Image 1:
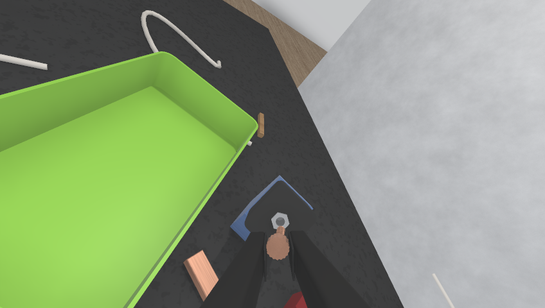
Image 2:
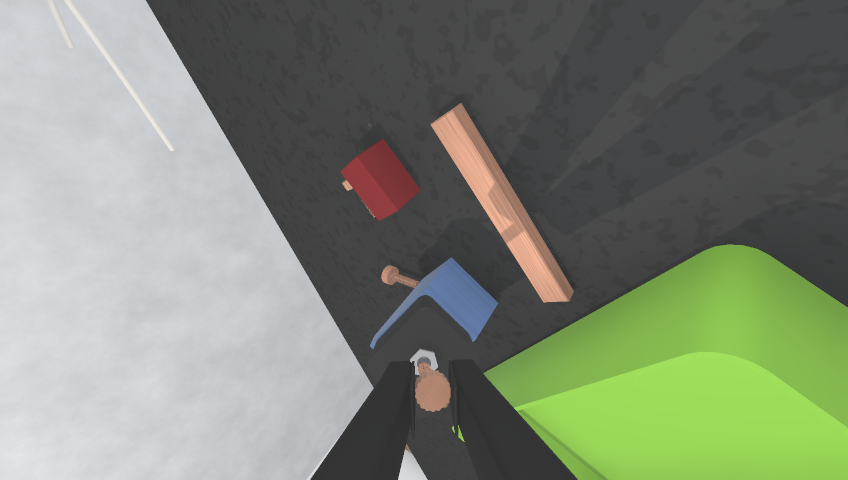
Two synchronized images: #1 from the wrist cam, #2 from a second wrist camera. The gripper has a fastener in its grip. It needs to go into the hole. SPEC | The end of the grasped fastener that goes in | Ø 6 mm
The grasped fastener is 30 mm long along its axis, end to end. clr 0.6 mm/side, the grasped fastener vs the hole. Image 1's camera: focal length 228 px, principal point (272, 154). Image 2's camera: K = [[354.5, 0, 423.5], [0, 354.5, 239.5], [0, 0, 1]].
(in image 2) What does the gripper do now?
Tilt the fastener's tail end 7° left and 4° away from the camera, pivoting on its tip. Shift the fastener 2 mm away from the camera. Then guide it straight in.
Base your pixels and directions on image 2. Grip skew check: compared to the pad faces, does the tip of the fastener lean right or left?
Left
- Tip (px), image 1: (281, 229)
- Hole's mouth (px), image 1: (280, 221)
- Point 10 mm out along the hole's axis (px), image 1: (280, 225)
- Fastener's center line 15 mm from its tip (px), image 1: (279, 238)
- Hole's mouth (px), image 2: (423, 363)
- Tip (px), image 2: (424, 368)
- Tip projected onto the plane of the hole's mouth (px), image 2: (423, 358)
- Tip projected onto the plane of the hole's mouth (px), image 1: (280, 224)
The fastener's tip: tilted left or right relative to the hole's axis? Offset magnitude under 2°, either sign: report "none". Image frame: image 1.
Right
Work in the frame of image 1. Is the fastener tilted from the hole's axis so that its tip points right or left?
Right
